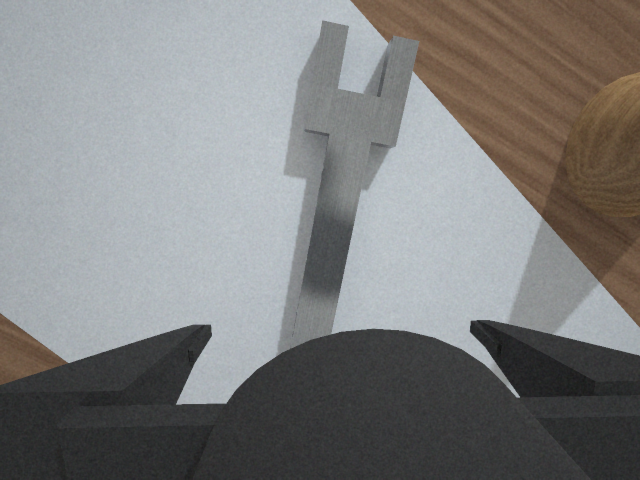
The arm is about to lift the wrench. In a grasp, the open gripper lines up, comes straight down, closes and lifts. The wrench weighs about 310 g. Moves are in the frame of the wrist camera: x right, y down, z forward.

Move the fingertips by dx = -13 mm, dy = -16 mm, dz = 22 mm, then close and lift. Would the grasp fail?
No

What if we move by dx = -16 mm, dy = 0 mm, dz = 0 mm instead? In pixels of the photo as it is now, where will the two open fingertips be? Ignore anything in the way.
(170, 329) and (428, 325)

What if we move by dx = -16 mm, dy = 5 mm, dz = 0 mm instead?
(169, 343) and (427, 338)

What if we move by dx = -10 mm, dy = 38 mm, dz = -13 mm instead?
(169, 451) and (457, 444)

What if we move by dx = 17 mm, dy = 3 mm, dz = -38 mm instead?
(228, 382) and (601, 375)

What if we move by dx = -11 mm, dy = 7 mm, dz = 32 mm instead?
(212, 324) and (416, 321)

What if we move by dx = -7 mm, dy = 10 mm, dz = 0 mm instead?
(192, 355) and (450, 350)
